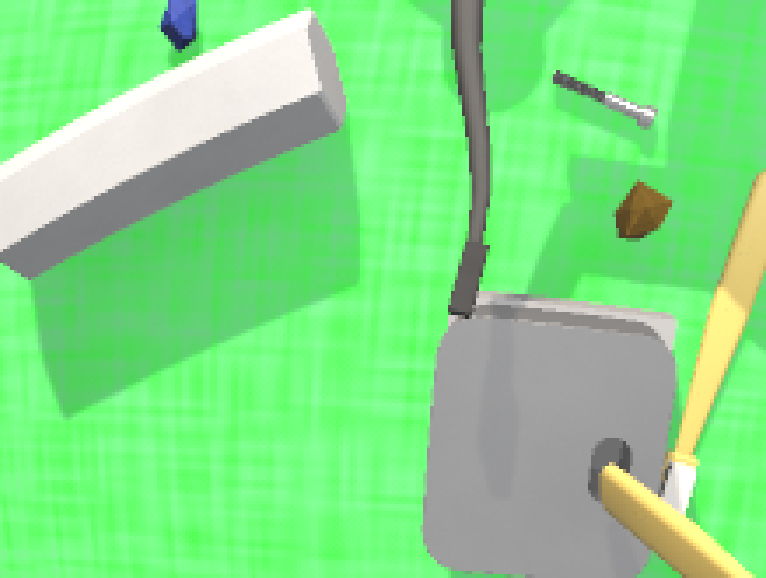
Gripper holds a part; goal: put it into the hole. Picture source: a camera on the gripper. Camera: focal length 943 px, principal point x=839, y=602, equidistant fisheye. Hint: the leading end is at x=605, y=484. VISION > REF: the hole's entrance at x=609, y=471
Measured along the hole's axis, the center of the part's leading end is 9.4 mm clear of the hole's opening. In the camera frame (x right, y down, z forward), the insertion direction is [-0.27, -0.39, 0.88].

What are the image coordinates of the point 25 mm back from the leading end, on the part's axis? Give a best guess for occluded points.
x=644, y=515
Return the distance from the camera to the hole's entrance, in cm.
26.3 cm
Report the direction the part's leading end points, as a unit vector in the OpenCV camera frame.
[-0.58, -0.41, 0.70]
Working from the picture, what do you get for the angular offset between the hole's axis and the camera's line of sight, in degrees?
15
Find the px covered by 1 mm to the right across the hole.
3.6
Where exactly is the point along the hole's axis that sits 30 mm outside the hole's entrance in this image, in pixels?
x=615, y=503
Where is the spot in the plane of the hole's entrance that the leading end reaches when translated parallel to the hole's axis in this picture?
x=603, y=474
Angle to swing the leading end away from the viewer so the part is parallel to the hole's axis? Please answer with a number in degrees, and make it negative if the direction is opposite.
7
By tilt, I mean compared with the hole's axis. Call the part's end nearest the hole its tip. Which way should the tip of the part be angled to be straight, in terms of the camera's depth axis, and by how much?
Away from the camera, 7°
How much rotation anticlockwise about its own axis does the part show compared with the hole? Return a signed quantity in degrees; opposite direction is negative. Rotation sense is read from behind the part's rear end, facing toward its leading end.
10
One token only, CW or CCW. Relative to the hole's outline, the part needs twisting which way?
CW
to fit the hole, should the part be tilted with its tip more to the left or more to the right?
right
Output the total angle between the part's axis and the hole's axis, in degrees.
21
